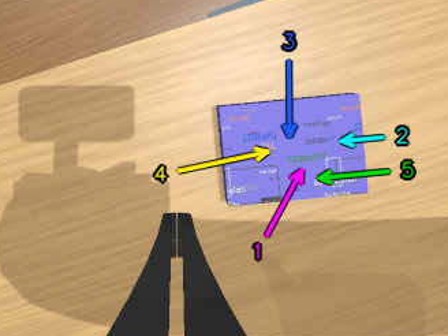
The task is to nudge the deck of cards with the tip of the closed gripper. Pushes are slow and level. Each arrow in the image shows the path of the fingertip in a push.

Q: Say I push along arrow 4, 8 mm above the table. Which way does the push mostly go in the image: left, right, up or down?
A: right

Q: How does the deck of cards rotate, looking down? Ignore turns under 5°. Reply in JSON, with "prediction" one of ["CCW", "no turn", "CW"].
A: {"prediction": "no turn"}
